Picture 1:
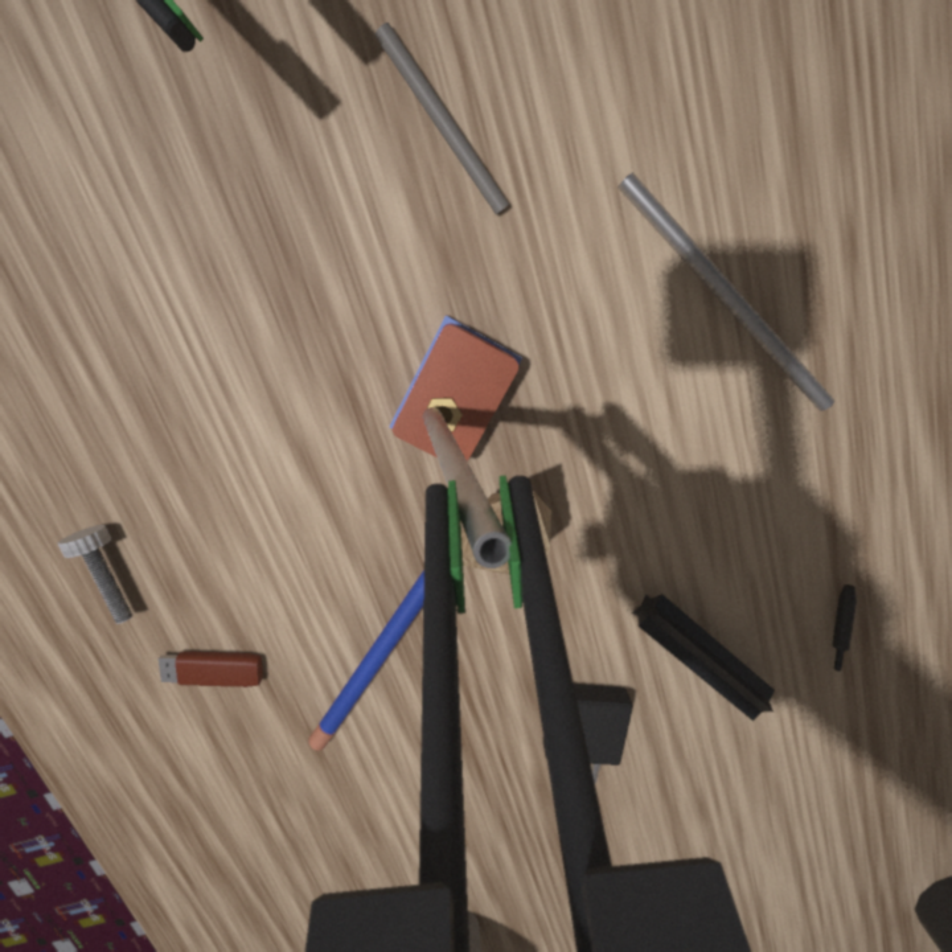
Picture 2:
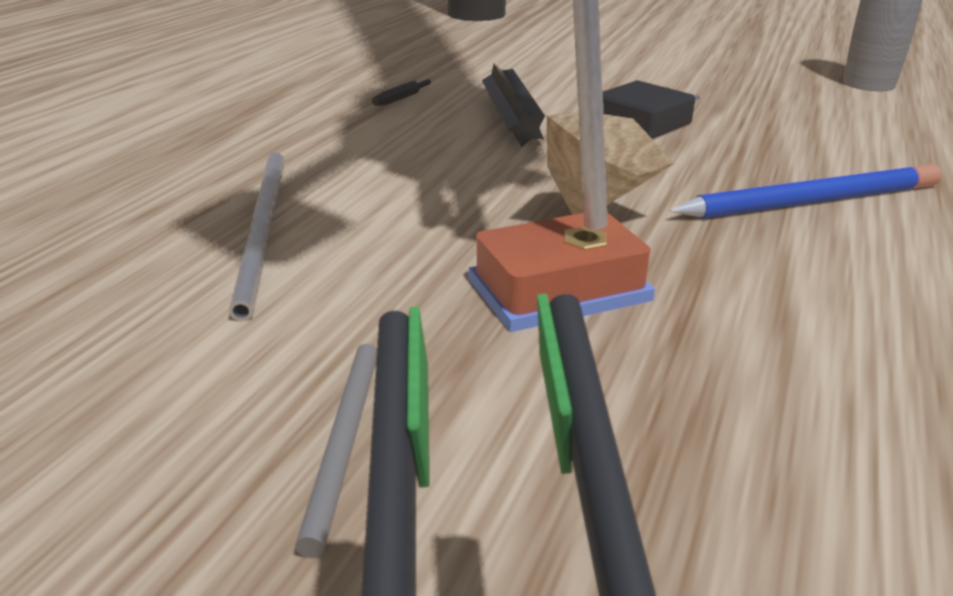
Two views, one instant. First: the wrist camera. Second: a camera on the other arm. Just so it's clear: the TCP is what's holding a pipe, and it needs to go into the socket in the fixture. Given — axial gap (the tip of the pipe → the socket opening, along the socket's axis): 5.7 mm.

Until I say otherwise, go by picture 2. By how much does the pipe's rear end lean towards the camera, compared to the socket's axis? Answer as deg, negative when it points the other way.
-3
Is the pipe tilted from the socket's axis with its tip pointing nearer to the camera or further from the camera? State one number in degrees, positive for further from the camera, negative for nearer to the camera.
-3
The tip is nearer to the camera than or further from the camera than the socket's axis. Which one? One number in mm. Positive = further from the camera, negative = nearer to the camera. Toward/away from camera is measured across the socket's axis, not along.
-3
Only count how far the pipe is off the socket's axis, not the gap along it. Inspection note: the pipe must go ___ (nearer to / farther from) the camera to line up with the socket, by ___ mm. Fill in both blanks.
Farther from, 3 mm
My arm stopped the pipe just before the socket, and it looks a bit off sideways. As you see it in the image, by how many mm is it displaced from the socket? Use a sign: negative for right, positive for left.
-3 mm
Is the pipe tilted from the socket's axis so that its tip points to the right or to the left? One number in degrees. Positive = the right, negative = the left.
7
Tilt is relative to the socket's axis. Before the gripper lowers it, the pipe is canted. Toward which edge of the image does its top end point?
Left
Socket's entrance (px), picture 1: (442, 415)
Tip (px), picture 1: (432, 416)
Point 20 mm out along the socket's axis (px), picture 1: (441, 426)
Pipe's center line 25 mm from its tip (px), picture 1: (438, 430)
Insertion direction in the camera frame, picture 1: [-0.02, -0.31, 0.95]
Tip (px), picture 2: (595, 225)
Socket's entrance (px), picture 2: (585, 236)
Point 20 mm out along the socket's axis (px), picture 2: (590, 181)
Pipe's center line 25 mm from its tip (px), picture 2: (592, 152)
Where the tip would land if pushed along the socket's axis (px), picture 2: (594, 240)
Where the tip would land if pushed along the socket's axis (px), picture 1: (432, 413)
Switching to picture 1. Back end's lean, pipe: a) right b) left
a
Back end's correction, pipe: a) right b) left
b
